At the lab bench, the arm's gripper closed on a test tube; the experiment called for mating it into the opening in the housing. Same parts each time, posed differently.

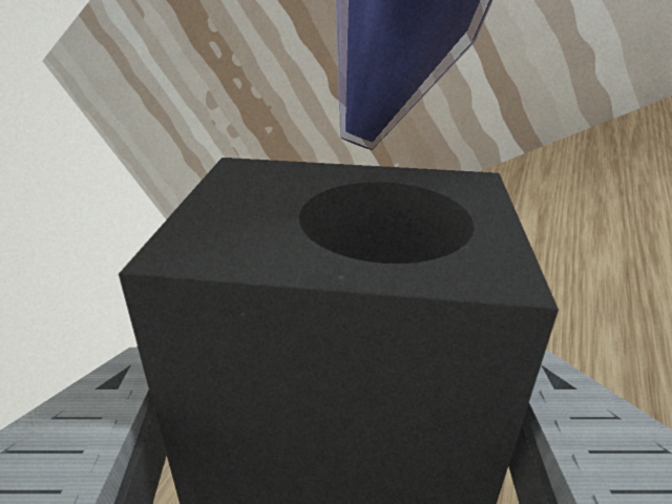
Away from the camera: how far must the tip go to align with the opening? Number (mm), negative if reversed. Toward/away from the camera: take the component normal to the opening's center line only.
-5.3
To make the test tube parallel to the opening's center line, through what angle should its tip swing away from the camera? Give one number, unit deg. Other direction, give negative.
+16
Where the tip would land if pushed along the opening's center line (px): [354, 194]

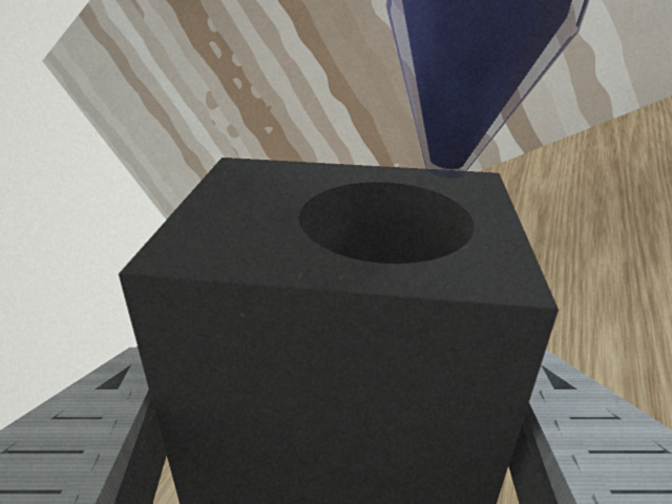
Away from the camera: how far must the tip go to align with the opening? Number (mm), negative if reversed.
+0.7
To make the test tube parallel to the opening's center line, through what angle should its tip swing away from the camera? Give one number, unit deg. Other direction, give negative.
-4
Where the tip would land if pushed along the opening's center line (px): [437, 224]

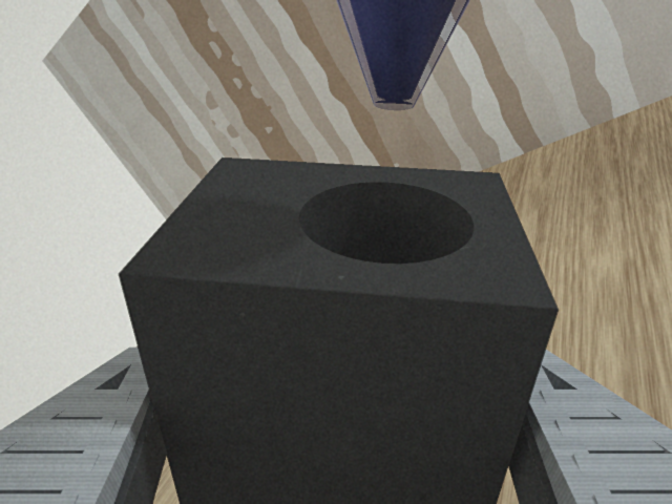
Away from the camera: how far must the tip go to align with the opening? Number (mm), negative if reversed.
0.0
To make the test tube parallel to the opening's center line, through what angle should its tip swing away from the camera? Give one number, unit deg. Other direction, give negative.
0
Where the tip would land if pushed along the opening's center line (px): [385, 216]

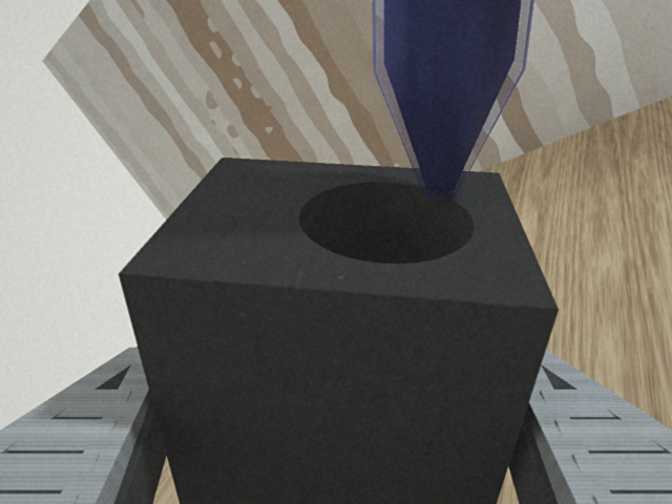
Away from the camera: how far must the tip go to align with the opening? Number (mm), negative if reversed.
-6.4
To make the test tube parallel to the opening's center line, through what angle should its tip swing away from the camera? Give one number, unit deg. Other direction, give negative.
+3
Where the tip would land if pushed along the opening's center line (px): [439, 196]

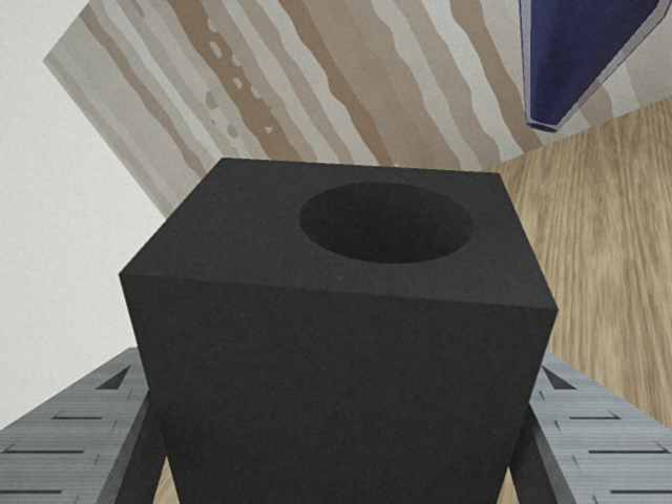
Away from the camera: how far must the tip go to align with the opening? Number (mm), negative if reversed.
-17.6
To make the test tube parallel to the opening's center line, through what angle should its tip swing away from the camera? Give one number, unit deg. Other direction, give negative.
+4
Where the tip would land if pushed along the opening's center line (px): [530, 173]

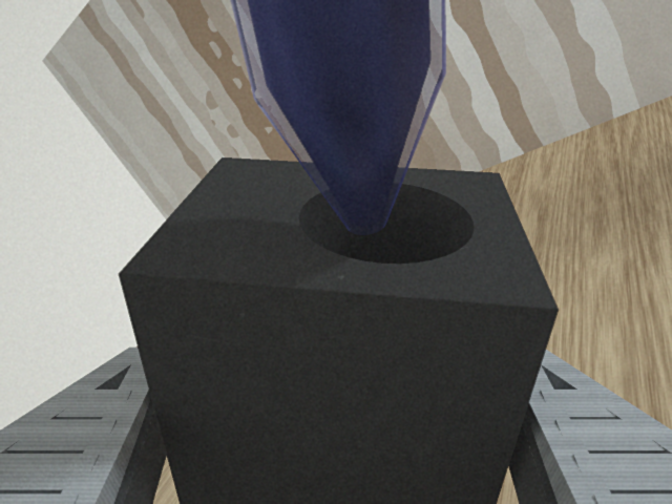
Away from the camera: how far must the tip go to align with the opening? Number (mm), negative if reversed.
+5.4
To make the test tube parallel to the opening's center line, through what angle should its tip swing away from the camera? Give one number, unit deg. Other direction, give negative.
-5
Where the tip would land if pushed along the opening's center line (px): [365, 240]

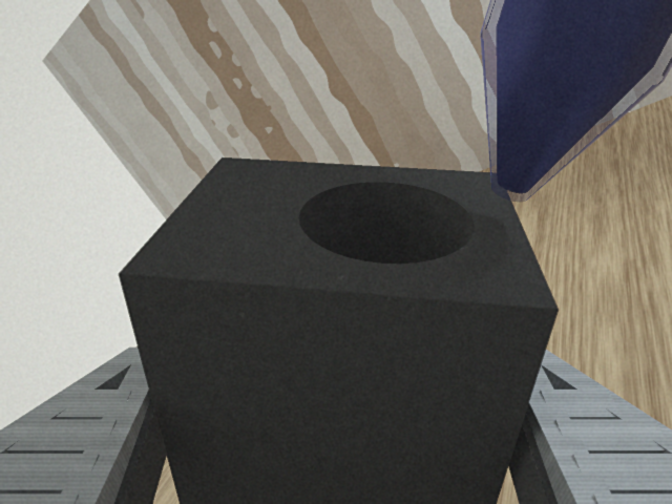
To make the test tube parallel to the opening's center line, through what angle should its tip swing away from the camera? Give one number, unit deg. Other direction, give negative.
-3
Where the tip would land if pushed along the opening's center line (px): [503, 221]

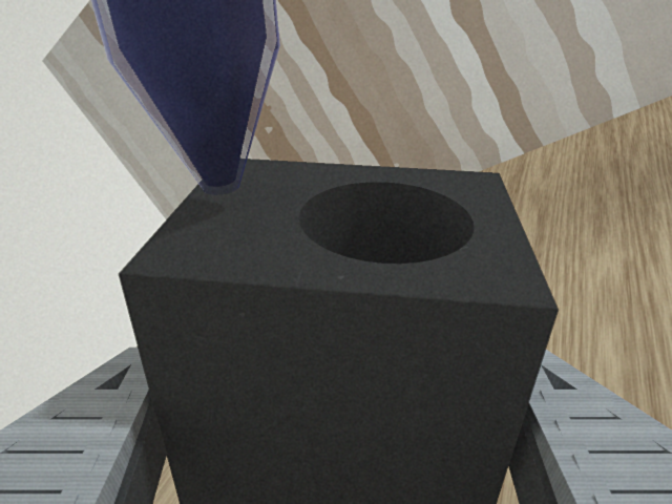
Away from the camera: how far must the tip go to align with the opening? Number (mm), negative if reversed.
-2.6
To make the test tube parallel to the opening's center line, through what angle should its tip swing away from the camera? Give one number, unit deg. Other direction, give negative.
-1
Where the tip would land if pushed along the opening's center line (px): [224, 208]
